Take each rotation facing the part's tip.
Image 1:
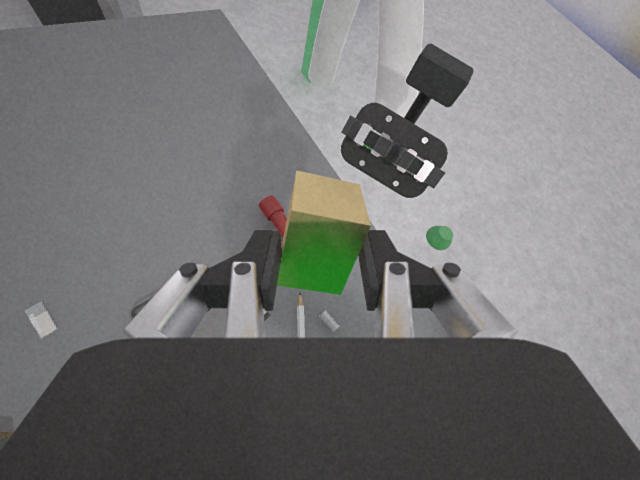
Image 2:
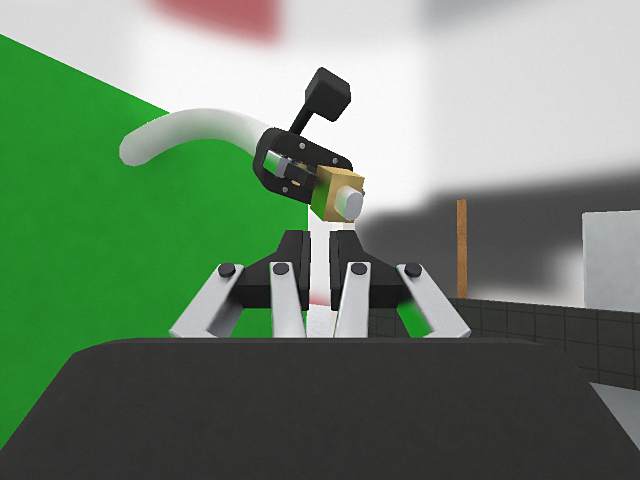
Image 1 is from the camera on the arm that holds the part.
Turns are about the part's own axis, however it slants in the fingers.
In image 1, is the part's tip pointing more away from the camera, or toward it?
Away
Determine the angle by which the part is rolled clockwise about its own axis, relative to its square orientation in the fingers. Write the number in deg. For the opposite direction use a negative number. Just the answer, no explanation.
-13
